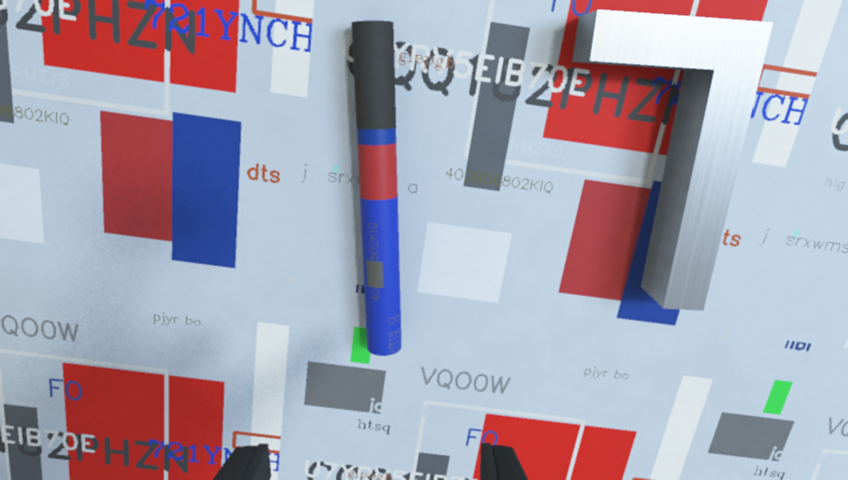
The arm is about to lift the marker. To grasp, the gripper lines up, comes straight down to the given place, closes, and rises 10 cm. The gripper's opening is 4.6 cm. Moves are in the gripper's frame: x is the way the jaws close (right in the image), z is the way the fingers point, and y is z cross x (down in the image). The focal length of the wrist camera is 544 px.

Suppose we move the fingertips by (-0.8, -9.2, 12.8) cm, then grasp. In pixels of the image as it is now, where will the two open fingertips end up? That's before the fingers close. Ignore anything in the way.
(316, 43) and (433, 43)

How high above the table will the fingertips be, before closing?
0.6 cm

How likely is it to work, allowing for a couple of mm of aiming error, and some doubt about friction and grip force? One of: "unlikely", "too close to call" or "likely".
likely

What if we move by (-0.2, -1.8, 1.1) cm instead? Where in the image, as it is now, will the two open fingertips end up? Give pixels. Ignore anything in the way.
(266, 360) and (466, 359)

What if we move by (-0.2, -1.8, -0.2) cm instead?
(250, 390) and (473, 390)

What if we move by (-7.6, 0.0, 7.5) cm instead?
(108, 313) and (240, 313)

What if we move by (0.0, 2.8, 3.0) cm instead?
(306, 468) and (466, 468)

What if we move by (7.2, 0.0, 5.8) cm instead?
(542, 336) and (685, 336)

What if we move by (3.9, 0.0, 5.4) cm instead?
(441, 342) and (587, 341)

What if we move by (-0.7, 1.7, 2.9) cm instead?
(278, 439) and (443, 438)
